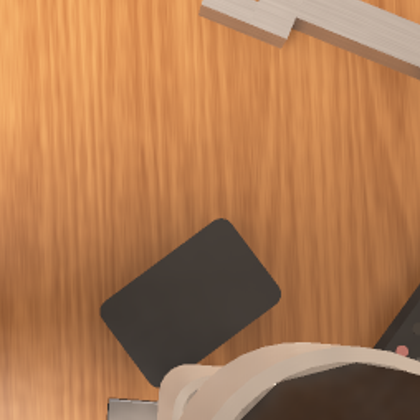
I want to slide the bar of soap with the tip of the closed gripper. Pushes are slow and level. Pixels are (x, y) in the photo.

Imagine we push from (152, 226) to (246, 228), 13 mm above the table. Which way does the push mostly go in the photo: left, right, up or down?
right

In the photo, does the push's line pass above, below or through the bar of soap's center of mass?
Above it

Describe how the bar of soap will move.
It slides, and turns clockwise by about 15° (seen from above).
